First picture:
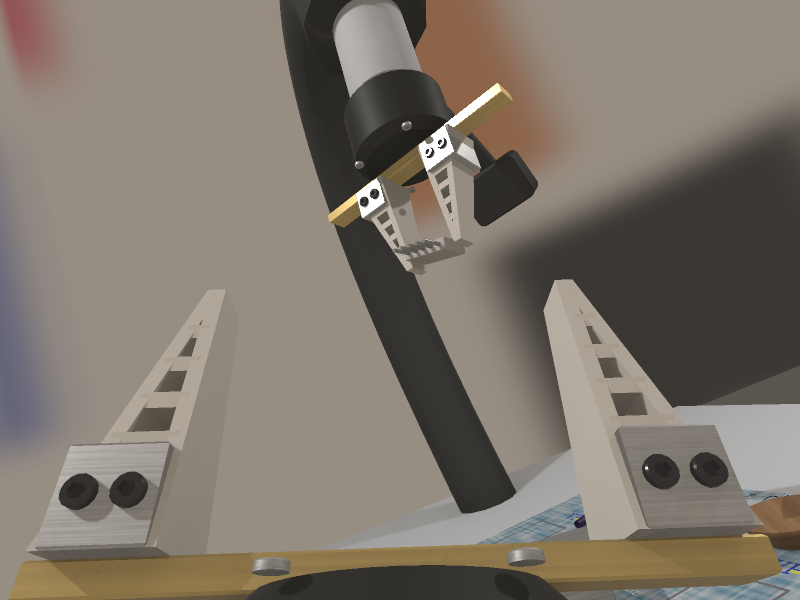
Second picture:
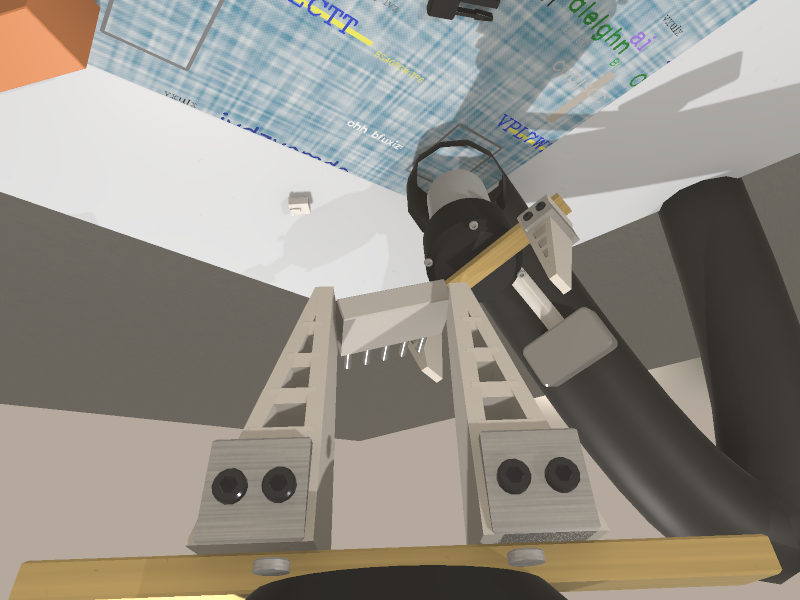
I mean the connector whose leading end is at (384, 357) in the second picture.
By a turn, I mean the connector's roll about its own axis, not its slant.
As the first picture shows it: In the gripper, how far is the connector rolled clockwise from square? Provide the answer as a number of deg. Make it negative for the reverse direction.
17

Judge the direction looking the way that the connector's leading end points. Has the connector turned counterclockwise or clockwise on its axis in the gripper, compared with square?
counterclockwise
